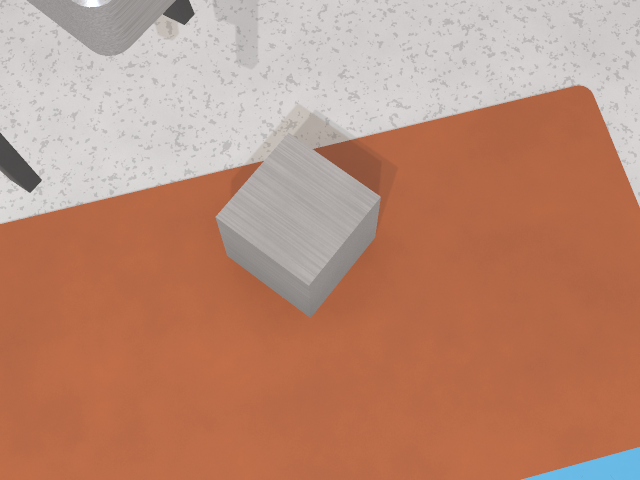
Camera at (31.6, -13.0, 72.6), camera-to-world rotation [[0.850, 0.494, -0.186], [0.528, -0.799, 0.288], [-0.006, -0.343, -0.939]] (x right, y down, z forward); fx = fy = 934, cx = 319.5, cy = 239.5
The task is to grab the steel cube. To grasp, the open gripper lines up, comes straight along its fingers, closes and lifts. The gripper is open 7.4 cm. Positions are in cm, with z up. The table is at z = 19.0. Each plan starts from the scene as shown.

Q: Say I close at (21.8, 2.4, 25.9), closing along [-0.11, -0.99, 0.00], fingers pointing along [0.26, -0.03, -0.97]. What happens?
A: The fingers miss it, and close on air.

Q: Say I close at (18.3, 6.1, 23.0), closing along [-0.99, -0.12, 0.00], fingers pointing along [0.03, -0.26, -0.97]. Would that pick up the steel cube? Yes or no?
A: No
